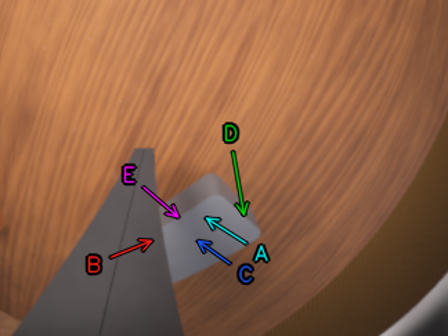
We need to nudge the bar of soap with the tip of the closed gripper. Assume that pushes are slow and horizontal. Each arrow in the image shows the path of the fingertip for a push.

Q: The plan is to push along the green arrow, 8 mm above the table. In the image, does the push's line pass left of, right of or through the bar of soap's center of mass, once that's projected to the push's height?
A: Right of it

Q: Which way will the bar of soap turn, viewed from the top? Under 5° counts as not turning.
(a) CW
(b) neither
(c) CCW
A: a
